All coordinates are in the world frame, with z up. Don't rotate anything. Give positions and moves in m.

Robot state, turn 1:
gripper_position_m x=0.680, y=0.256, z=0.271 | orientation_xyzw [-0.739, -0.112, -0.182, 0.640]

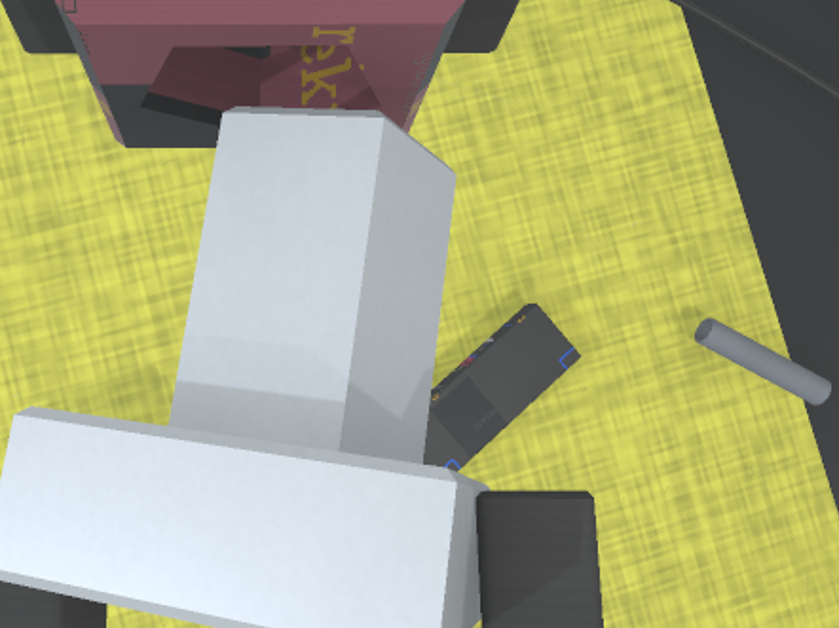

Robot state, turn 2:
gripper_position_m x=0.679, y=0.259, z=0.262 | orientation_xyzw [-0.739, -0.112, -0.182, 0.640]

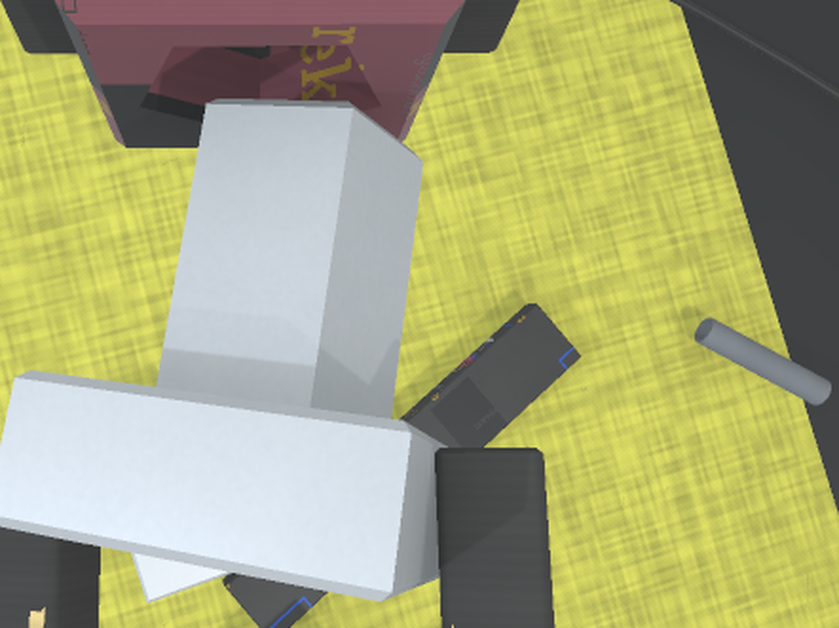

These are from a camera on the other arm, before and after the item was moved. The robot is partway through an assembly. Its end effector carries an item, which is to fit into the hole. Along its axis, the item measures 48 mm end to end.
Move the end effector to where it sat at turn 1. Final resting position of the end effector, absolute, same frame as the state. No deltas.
x=0.680, y=0.256, z=0.271
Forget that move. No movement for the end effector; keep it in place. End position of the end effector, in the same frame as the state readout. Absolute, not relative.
x=0.679, y=0.259, z=0.262
